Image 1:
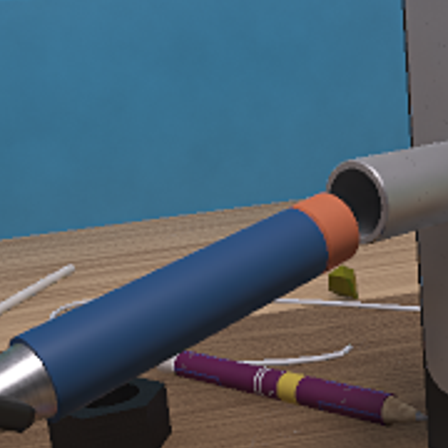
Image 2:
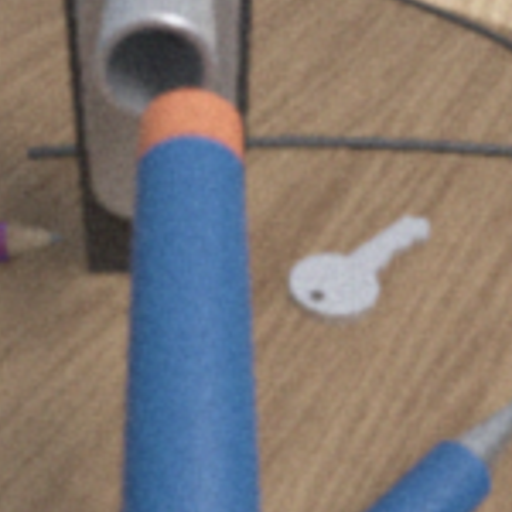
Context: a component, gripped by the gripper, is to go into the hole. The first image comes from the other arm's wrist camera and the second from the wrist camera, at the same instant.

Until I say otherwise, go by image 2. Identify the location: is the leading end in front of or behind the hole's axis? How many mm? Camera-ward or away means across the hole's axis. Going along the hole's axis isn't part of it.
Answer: 2.2 mm behind
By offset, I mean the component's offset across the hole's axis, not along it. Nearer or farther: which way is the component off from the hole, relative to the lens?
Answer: Farther
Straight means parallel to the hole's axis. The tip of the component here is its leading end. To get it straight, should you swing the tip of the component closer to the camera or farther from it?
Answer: farther
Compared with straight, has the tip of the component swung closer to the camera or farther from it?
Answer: closer
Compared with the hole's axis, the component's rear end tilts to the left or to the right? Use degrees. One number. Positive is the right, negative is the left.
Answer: 0
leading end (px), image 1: (335, 225)
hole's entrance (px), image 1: (354, 203)
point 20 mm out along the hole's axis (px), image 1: (286, 219)
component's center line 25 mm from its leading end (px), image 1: (243, 272)
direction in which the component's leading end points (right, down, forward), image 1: [0.71, -0.38, 0.59]
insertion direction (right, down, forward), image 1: [0.74, -0.22, 0.63]
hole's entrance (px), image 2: (154, 71)
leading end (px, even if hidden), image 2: (189, 125)
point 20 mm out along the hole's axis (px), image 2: (150, 143)
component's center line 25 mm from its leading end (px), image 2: (190, 260)
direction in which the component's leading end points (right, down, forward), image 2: [0.00, -0.82, 0.58]
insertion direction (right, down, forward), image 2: [0.00, -0.71, 0.71]
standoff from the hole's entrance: 11.7 mm
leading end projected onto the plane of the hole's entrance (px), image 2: (189, 85)
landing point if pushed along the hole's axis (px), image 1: (374, 215)
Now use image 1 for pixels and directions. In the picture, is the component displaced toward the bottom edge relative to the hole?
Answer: Yes
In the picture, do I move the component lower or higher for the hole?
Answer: Move it higher in the picture.
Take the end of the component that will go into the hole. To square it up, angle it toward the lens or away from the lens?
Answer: Away from the lens
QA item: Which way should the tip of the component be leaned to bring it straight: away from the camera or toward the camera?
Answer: The tip should be leaned 2° away from the camera.
